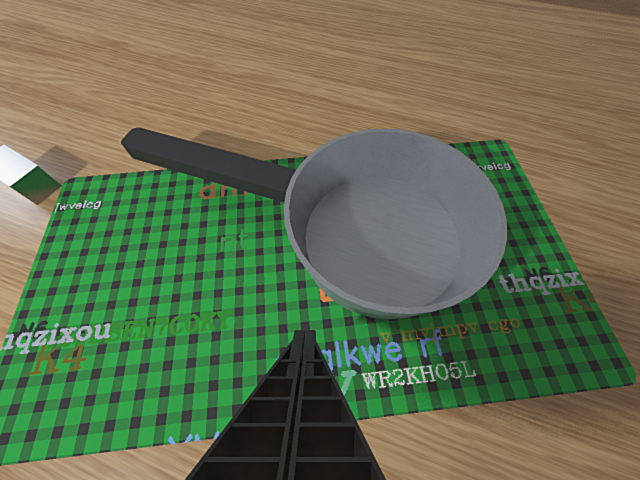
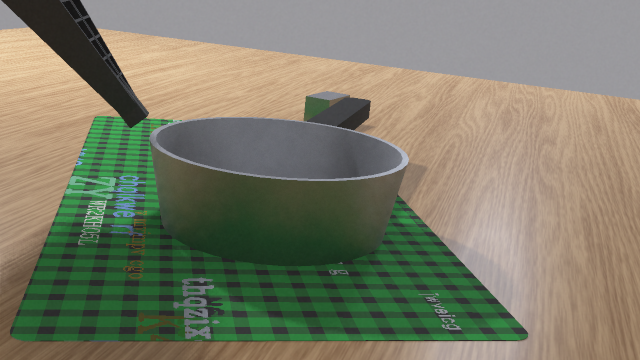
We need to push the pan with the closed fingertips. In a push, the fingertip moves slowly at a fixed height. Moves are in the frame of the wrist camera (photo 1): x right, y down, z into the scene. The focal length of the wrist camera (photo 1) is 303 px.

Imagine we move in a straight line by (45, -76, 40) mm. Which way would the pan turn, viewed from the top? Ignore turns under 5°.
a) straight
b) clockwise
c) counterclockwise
a

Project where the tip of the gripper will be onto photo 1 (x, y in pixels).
(374, 210)

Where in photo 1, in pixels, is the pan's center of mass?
(370, 224)

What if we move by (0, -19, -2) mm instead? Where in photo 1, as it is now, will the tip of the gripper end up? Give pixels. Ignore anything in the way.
(305, 307)

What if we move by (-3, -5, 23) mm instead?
(302, 320)
